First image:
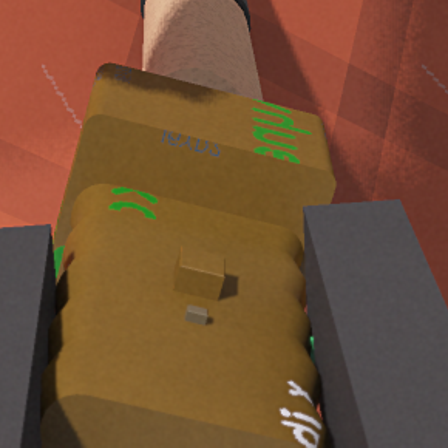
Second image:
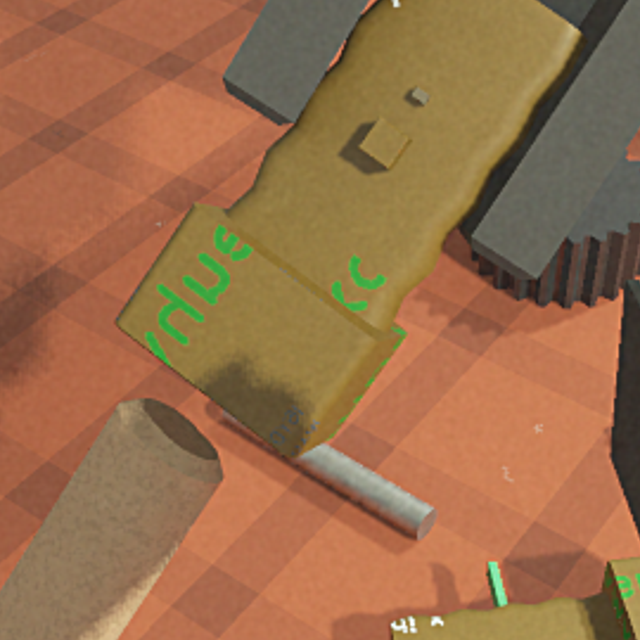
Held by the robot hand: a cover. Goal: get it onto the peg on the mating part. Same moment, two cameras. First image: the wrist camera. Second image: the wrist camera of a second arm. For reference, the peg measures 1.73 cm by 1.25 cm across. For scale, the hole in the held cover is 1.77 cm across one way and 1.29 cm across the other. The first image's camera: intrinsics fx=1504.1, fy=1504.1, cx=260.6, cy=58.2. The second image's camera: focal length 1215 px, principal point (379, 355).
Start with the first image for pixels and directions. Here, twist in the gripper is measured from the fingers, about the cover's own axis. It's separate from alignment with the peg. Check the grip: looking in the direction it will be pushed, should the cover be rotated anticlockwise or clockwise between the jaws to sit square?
It should be rotated anticlockwise between the jaws.
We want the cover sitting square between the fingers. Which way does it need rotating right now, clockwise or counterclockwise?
It needs rotating counterclockwise, by 18°.
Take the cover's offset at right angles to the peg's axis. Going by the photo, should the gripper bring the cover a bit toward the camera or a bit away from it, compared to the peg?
A bit toward the camera, 2 mm.
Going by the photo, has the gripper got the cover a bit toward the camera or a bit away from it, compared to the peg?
A bit away from the camera, 2 mm.
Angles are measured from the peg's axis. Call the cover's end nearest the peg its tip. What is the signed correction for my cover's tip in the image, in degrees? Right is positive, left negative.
-2°
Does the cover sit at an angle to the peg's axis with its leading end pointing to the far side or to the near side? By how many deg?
Near side, 1 degree
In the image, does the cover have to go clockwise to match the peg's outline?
Yes.
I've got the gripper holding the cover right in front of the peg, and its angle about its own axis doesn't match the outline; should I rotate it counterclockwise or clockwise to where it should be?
Rotate it 27° clockwise.
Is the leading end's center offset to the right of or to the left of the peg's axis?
Left
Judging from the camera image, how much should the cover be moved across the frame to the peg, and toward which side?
2 mm toward the right
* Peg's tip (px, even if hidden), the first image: (206, 133)
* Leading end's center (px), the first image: (189, 175)
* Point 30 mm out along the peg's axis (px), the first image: (215, 232)
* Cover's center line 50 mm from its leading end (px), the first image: (182, 396)
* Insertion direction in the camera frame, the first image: [-0.07, -0.30, 0.95]
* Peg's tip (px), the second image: (179, 428)
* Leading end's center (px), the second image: (229, 383)
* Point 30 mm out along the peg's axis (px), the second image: (308, 230)
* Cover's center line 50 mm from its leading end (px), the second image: (460, 52)
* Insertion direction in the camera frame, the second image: [-0.55, 0.81, 0.18]
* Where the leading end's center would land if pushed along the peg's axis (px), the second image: (196, 432)
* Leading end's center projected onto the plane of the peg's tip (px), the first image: (188, 152)
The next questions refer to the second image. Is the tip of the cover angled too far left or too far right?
Too far left
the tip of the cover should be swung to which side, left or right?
right
